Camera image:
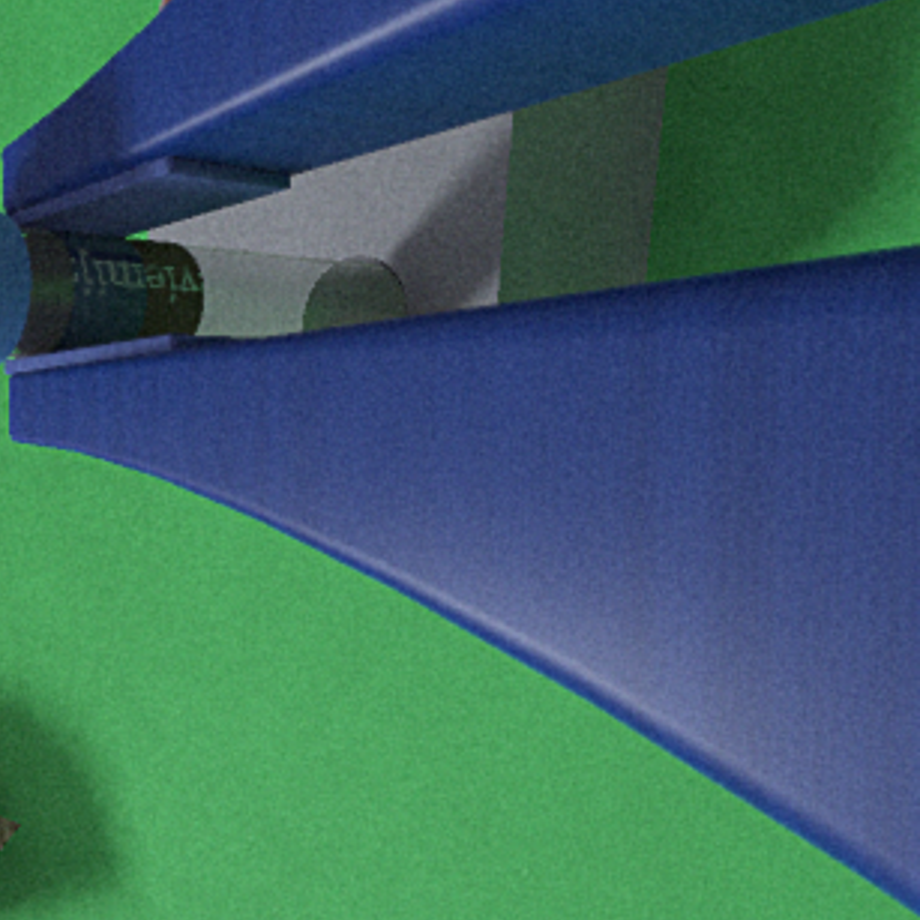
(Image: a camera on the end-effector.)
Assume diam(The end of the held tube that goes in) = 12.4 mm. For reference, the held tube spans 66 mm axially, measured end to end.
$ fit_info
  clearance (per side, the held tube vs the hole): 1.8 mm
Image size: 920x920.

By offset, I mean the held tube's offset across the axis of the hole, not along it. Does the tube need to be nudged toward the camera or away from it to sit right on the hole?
Away from it
